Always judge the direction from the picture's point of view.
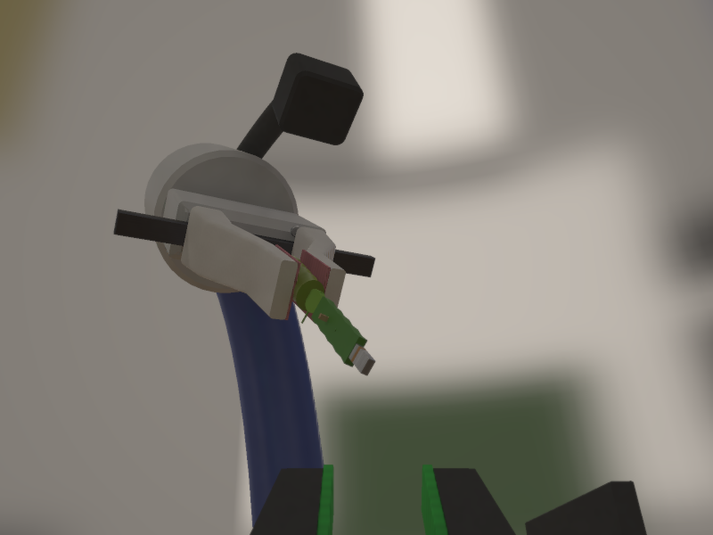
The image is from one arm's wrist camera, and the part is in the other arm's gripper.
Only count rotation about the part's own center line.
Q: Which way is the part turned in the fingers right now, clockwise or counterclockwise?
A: Clockwise

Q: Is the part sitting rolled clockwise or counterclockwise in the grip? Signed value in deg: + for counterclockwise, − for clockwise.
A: -16
